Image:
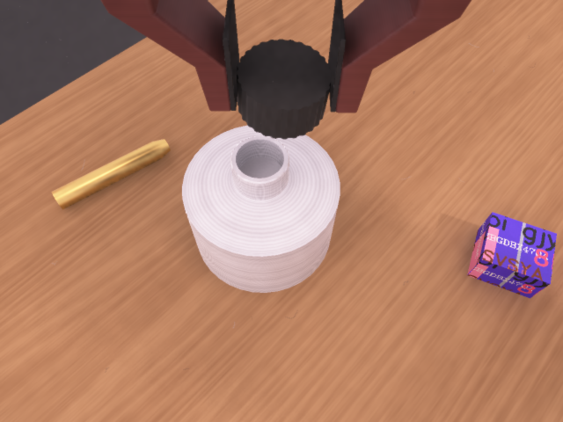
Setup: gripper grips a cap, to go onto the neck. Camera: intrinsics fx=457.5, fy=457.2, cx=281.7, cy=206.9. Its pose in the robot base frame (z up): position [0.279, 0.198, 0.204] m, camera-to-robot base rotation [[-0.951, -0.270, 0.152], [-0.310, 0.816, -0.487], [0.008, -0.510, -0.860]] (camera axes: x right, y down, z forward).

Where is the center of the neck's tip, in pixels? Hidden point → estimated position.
(259, 158)
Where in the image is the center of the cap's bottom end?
(281, 103)
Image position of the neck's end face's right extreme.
(288, 157)
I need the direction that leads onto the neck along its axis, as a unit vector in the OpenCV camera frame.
[-0.01, 0.51, 0.86]
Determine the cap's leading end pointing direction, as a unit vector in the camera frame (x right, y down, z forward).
[-0.07, 0.47, 0.88]
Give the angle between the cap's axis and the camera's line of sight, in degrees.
41 deg
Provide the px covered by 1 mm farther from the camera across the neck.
2.0
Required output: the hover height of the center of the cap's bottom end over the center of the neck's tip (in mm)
30.6 mm
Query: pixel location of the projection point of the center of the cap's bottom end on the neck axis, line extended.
(256, 103)
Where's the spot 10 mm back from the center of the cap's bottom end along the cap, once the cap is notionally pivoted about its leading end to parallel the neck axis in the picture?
(281, 81)
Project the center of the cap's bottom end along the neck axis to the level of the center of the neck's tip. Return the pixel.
(280, 158)
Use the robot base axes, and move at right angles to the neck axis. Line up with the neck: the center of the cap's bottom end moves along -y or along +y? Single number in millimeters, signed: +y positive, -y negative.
2.5
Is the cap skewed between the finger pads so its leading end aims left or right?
Left
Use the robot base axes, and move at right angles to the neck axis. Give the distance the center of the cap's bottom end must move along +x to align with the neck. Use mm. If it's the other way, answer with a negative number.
7.9
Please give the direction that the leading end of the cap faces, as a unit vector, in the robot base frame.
[0.07, -0.02, -1.00]
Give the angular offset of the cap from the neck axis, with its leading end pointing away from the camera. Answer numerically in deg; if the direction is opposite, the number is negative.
3
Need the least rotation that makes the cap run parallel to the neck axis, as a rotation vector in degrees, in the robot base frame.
[1, 4, 0]
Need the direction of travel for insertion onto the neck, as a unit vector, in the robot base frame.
[0.00, 0.00, -1.00]
